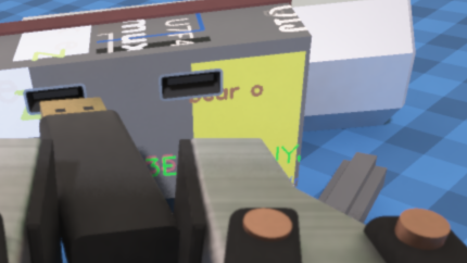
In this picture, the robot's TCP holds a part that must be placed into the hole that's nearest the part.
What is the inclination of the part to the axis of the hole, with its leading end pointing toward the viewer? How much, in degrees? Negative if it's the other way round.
-7

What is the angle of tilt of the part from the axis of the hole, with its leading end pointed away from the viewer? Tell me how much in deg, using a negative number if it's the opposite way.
+7

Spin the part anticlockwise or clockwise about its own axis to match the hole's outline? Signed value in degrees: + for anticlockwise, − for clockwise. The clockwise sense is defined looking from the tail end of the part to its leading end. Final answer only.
+6

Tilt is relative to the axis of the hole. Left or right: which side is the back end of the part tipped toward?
Right

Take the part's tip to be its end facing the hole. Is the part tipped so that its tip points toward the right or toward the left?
Its tip points toward the left.

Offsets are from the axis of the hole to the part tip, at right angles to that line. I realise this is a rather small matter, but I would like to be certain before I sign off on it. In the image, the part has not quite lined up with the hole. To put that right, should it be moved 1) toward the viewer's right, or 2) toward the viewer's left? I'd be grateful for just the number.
2

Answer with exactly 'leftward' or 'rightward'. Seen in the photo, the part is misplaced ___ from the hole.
rightward

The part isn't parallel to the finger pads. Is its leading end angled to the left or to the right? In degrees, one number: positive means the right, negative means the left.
-11

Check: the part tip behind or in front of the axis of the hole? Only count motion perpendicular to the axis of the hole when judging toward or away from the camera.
In front

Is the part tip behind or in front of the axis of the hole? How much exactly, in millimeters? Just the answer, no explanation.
In front, 3.9 mm
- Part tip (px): [70, 110]
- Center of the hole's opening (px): [55, 99]
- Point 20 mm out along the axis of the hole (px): [47, 145]
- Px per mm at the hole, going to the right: 4.7
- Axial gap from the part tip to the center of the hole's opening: 11.4 mm
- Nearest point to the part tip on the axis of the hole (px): [51, 124]
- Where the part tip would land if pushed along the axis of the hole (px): [74, 85]
